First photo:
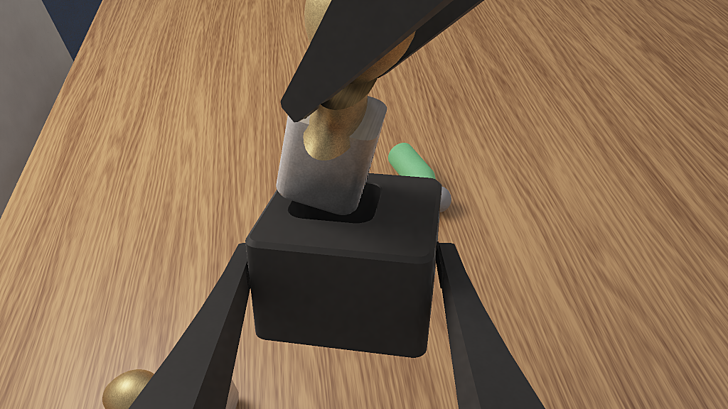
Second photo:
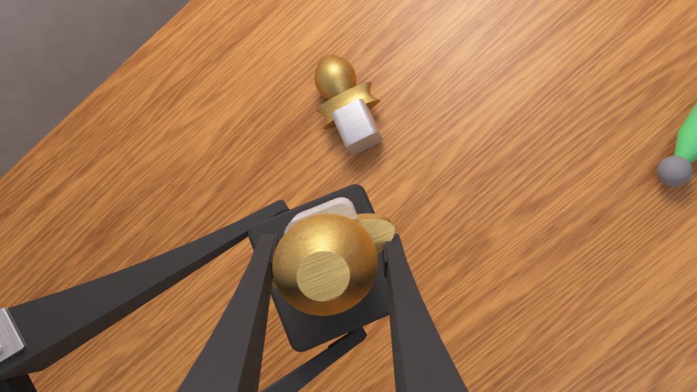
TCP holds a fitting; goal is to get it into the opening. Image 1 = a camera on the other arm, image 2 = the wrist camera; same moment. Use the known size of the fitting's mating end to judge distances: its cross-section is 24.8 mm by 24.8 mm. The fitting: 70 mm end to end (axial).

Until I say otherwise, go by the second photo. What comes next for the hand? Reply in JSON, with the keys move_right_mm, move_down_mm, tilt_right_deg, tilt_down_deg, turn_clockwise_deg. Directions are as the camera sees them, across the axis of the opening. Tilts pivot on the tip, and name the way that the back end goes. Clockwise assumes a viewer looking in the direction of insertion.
{"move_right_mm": 0.7, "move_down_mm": 4.6, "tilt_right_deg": 1, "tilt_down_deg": -16, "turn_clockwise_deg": -1}
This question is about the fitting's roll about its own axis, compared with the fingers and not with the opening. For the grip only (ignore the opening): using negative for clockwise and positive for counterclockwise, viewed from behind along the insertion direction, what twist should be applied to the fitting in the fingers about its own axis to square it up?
-21.3°
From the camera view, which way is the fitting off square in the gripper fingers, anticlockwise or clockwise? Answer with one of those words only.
anticlockwise
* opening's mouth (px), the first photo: (336, 199)
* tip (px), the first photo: (322, 184)
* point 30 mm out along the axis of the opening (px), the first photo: (334, 105)
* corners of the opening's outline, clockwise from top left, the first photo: (306, 177), (383, 183), (371, 224), (284, 216)
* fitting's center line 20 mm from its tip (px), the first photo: (335, 129)
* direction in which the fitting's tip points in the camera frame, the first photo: [-0.22, 0.76, 0.61]
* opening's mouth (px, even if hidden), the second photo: (332, 248)
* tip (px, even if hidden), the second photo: (330, 235)
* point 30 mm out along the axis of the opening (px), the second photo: (331, 239)
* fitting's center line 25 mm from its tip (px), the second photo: (328, 246)
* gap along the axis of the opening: 4.1 mm
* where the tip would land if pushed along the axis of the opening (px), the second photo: (330, 236)
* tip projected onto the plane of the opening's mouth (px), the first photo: (322, 196)
